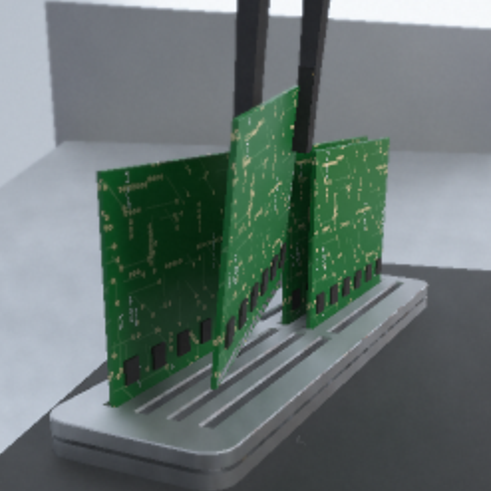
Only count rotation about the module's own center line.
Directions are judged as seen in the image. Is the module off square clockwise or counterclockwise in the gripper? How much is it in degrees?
8° counterclockwise
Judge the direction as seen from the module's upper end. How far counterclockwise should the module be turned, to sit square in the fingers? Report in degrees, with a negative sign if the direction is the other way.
-8
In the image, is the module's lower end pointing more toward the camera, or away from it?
Away
